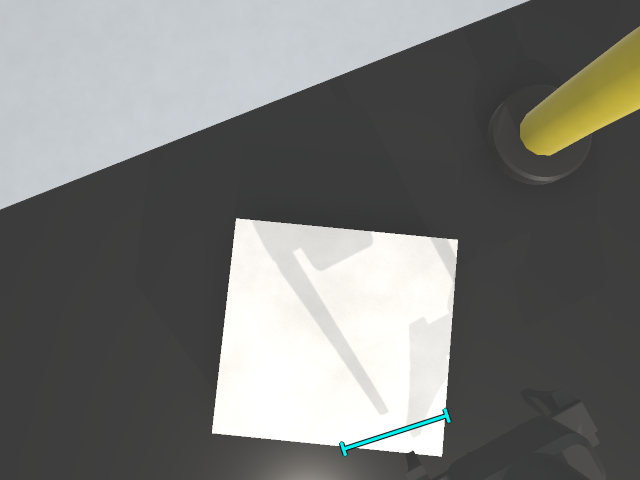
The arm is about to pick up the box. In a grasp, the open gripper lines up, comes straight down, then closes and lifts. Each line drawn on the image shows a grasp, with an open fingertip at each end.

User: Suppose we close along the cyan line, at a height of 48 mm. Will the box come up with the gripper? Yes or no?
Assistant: No
